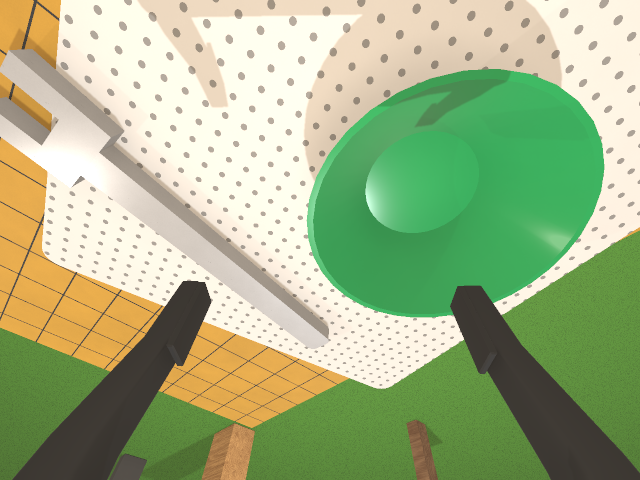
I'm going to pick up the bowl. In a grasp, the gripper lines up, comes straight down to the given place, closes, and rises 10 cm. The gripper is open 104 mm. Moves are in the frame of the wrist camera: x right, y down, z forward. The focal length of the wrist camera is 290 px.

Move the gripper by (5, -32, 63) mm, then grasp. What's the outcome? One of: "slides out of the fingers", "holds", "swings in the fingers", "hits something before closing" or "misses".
swings in the fingers

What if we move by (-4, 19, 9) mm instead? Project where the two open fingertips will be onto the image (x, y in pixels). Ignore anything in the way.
(207, 330) and (434, 335)

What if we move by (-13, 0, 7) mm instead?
(185, 288) and (415, 291)

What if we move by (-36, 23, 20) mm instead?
(151, 330) and (360, 335)

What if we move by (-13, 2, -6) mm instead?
(173, 299) and (428, 304)
